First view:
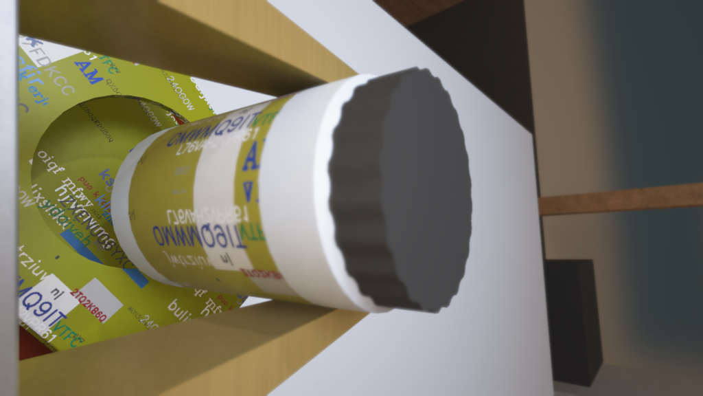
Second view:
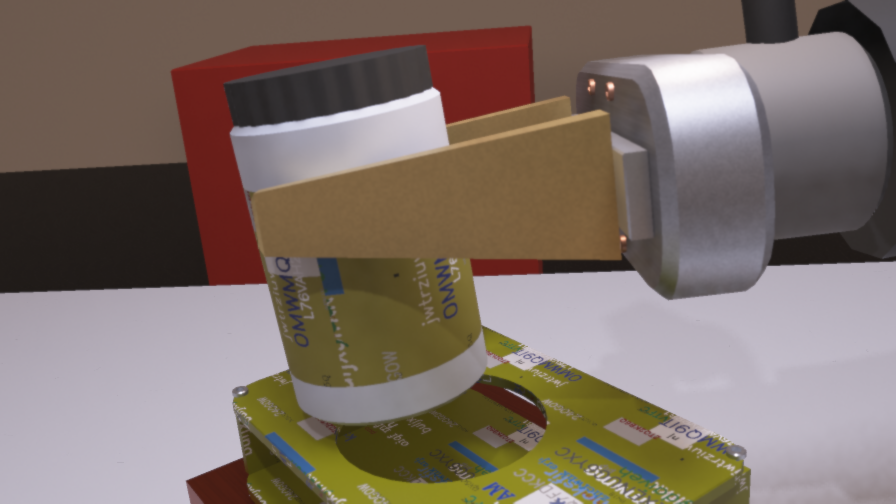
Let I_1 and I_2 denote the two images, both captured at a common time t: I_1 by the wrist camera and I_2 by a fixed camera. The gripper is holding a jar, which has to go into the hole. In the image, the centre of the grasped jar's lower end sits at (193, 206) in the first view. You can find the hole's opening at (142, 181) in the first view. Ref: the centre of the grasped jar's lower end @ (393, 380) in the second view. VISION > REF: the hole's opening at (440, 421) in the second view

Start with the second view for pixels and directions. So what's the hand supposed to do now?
Tilt the jar's tail end 5° right and 3° closer to the camera, pivoting on its leading end. Move the jar 14 mm right and 12 mm closer to the camera. Then slide it straight in.
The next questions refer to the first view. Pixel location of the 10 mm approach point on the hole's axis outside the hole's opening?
(154, 177)
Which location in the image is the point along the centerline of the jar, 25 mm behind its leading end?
(234, 203)
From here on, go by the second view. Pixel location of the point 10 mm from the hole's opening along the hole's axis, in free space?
(438, 392)
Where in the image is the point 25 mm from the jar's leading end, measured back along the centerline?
(378, 308)
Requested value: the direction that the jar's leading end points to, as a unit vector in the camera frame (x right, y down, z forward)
[0.18, 0.95, 0.27]
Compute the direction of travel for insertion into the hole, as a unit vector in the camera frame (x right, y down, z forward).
[0.08, 0.94, 0.32]
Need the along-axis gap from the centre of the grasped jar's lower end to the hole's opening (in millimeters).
10
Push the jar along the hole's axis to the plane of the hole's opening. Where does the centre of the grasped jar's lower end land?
(396, 406)
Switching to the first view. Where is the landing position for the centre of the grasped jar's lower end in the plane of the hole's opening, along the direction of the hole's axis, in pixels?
(181, 208)
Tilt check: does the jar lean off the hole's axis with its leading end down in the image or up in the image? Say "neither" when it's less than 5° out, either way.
neither
